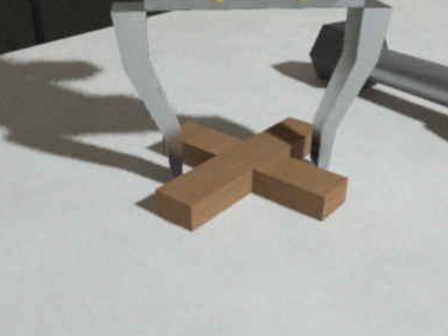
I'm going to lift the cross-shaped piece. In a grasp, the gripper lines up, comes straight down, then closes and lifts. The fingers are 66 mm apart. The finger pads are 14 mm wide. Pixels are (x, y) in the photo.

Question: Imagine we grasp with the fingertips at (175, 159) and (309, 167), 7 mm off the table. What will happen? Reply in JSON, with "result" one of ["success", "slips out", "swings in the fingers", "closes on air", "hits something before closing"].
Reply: {"result": "success"}
